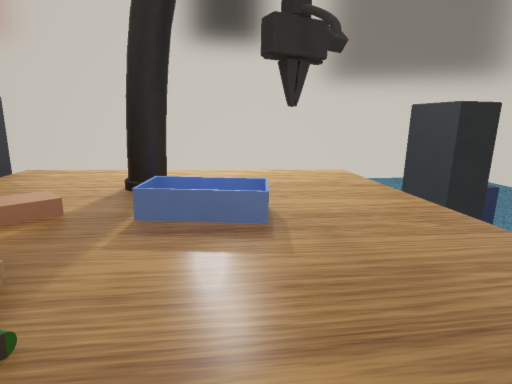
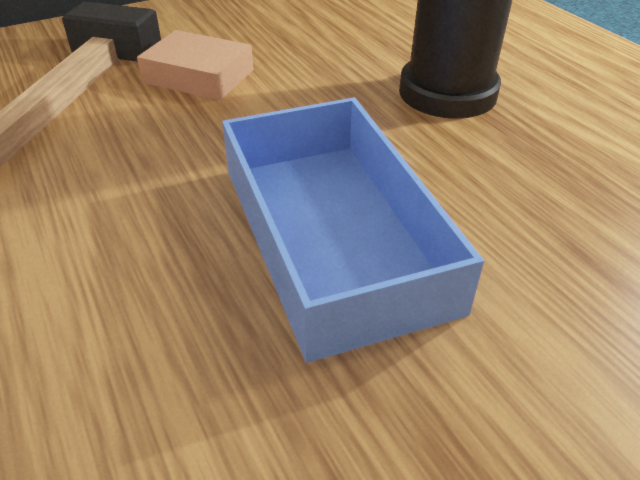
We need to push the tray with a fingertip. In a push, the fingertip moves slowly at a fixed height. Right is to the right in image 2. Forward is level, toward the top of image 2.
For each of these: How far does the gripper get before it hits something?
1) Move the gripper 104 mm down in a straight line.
All the way
